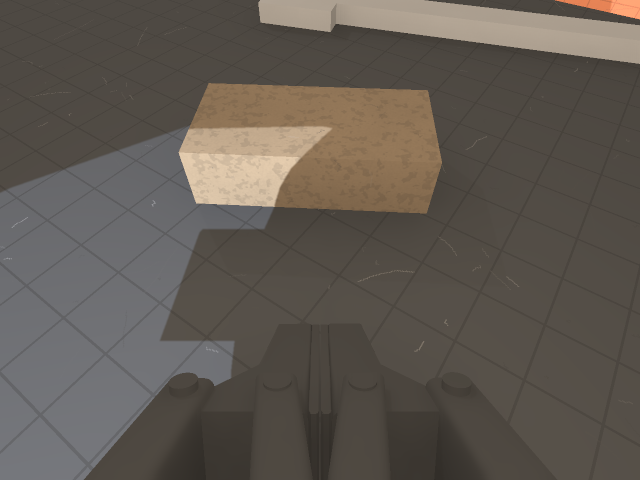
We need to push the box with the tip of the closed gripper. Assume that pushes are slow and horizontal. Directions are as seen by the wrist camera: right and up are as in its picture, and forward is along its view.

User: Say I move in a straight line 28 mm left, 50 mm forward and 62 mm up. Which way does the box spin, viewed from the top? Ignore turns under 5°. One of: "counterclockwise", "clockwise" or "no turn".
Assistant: clockwise
